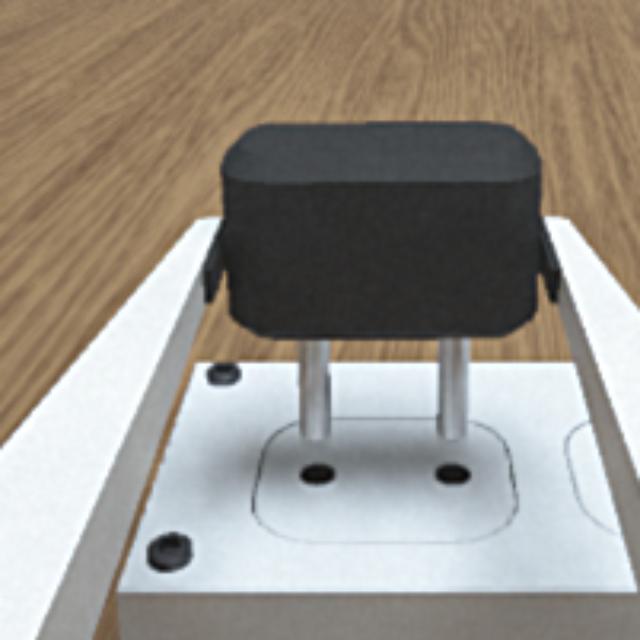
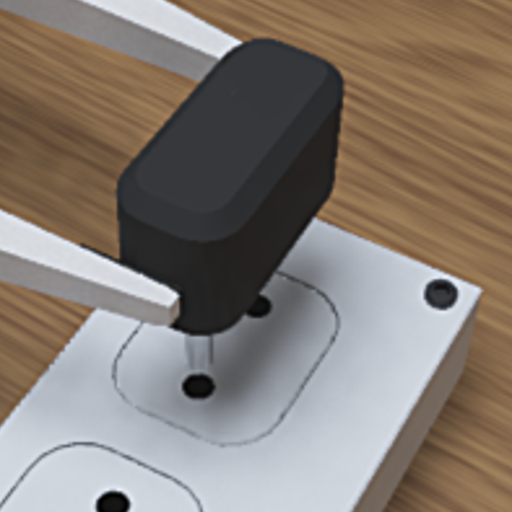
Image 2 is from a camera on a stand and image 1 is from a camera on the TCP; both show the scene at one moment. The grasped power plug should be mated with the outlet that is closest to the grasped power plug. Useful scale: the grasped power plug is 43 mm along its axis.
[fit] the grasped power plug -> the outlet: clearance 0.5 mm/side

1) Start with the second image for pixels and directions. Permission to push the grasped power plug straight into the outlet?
Yes. It's lined up and straight, so guide it straight in.
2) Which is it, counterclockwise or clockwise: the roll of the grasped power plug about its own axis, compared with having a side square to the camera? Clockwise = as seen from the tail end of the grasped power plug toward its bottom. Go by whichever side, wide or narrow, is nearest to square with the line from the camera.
Clockwise
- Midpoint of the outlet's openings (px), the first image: (385, 474)
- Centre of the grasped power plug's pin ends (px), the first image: (384, 434)
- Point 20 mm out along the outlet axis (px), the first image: (384, 348)
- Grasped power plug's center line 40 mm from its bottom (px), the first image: (382, 162)
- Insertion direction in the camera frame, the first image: [0.00, 0.95, 0.30]
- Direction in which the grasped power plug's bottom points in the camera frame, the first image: [0.00, 0.95, 0.30]
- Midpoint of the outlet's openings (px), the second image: (228, 345)
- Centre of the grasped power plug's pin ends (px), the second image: (229, 319)
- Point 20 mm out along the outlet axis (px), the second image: (230, 265)
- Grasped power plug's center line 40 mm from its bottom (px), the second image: (234, 138)
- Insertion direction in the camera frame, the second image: [-0.08, 0.62, 0.78]
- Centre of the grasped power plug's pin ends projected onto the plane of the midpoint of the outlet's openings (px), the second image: (228, 344)
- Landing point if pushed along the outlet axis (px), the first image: (384, 474)
